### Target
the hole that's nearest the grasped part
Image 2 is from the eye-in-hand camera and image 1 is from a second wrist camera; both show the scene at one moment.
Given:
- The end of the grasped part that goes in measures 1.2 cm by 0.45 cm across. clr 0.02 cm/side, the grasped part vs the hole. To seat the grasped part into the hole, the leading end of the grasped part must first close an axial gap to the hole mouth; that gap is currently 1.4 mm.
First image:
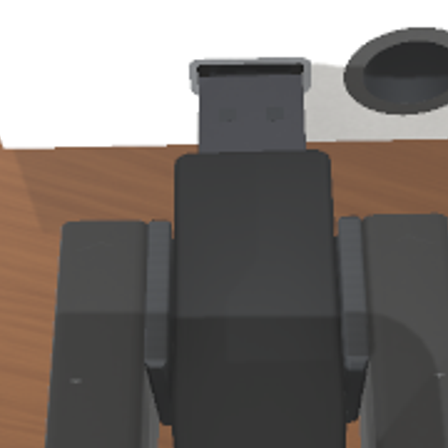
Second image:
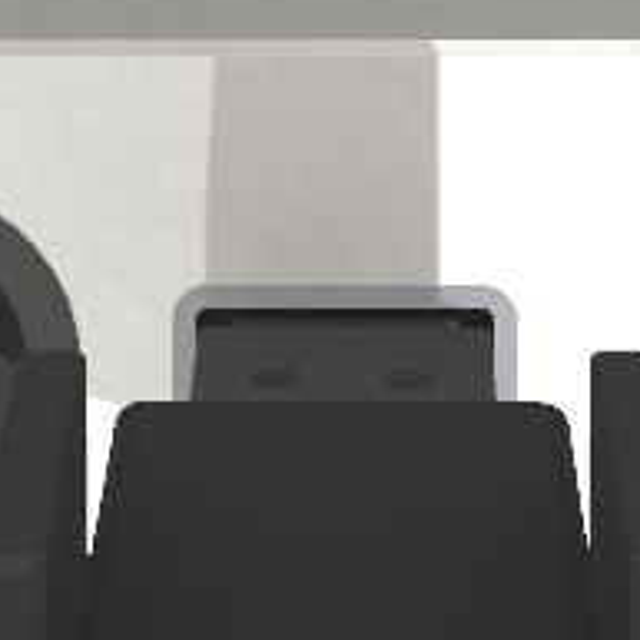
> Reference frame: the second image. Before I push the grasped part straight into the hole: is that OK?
Yes. It's lined up and straight, so guide it straight in.
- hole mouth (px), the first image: (250, 77)
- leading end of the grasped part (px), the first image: (250, 86)
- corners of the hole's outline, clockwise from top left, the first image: (196, 64), (303, 62), (302, 88), (199, 91)
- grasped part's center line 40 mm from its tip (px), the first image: (258, 405)
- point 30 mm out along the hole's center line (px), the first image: (253, 304)
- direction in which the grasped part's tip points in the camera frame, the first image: [-0.02, -0.89, 0.45]
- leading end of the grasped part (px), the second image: (344, 377)
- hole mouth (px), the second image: (344, 363)
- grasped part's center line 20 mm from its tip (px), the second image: (340, 600)
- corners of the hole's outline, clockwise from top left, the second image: (195, 307), (494, 307), (493, 418), (196, 418)
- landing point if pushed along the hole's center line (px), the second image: (343, 363)
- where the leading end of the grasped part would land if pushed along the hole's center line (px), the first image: (250, 76)
